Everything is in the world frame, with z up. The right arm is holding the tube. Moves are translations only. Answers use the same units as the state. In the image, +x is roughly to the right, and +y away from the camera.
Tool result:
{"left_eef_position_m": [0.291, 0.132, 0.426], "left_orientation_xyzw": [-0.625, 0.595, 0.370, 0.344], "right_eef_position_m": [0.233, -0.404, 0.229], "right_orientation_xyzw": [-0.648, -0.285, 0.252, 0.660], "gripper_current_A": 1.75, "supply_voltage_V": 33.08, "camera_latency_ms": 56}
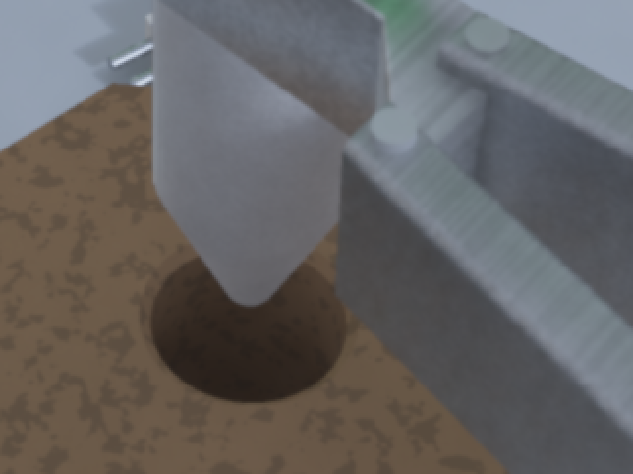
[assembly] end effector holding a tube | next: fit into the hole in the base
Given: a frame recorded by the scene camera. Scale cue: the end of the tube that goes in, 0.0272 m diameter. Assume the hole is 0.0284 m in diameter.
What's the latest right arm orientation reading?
[-0.648, -0.285, 0.252, 0.660]
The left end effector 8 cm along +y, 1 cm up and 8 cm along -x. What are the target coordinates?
[0.211, 0.212, 0.436]
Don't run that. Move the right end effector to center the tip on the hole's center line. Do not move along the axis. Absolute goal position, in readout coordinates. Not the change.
[0.233, -0.404, 0.229]
